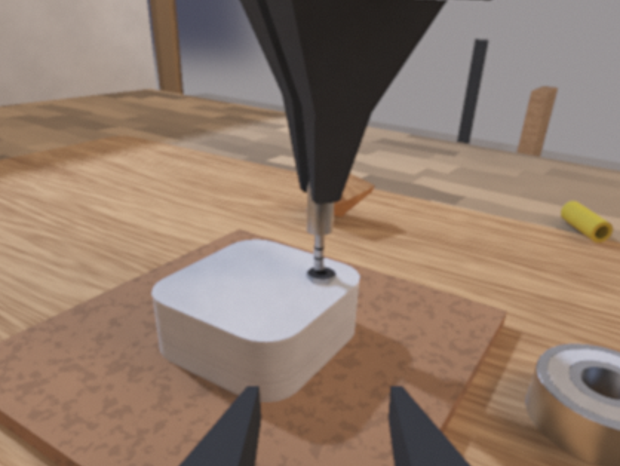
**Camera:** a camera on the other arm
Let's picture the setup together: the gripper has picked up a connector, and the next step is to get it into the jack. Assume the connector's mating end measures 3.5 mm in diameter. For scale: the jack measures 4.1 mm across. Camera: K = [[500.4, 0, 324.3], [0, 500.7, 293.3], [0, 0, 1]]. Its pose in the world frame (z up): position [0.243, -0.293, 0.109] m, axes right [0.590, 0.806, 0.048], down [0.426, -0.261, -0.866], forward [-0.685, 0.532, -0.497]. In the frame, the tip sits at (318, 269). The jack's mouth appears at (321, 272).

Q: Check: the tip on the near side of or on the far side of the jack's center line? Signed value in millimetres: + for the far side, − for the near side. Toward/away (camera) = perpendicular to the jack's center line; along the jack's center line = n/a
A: 2

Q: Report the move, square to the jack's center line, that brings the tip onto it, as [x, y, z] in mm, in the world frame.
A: [2.1, -0.4, 0.0]

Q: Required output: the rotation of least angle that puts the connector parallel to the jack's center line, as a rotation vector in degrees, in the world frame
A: [0, 2, 0]

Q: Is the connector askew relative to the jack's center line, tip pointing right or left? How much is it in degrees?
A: Right, 1.1°
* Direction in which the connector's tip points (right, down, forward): [-0.03, 0.89, 0.46]
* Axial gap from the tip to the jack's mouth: 0 mm
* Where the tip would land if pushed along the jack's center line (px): (318, 269)
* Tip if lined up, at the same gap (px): (321, 272)
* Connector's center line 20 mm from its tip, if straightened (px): (321, 214)
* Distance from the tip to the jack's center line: 2 mm
